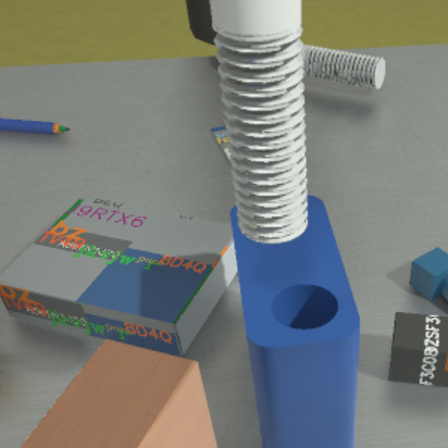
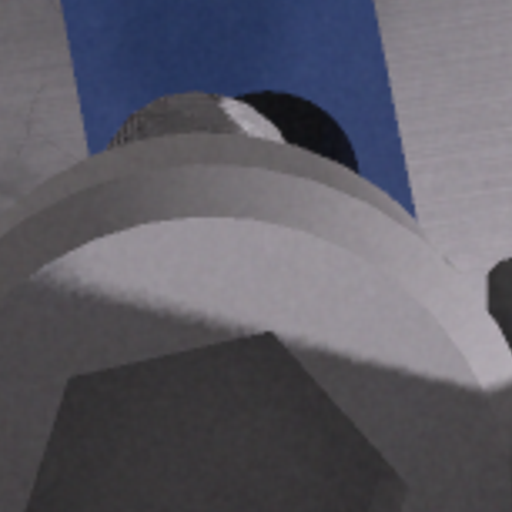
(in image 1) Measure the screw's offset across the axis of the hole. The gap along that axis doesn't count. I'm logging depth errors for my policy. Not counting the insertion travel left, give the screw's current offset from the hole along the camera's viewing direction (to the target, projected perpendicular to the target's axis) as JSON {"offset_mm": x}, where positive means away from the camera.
{"offset_mm": 4}

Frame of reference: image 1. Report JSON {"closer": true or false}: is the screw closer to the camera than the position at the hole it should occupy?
{"closer": false}

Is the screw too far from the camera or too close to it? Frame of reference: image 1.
Too far from the camera, by 4 mm.

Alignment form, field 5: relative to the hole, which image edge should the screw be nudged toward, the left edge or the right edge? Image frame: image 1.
Right edge
